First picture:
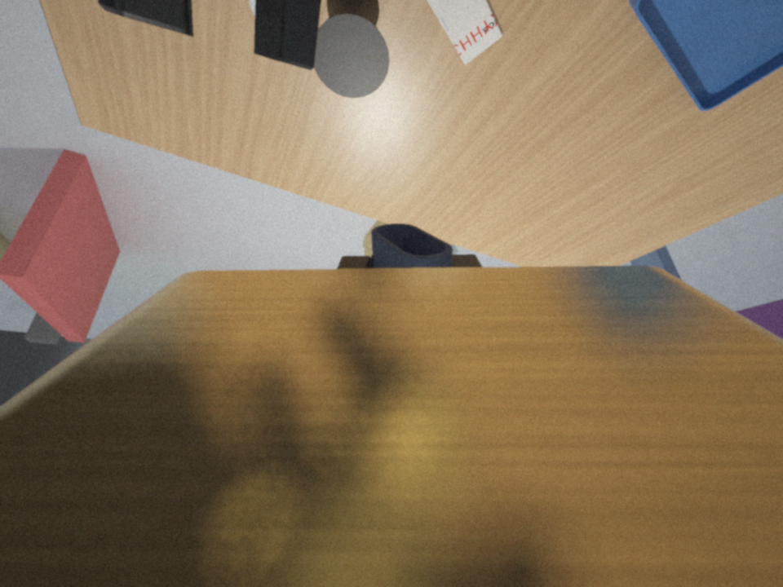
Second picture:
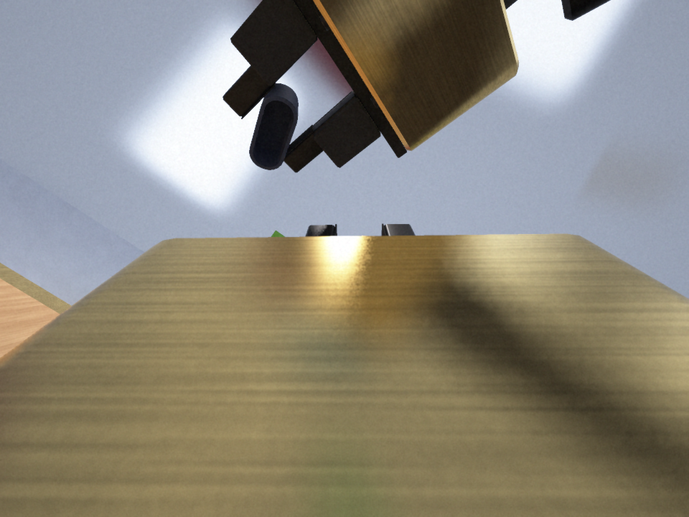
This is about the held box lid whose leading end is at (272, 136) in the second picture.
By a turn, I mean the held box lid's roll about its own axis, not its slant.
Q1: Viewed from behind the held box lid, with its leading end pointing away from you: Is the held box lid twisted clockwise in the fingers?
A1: Yes
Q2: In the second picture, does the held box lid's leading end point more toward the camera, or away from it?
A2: Toward
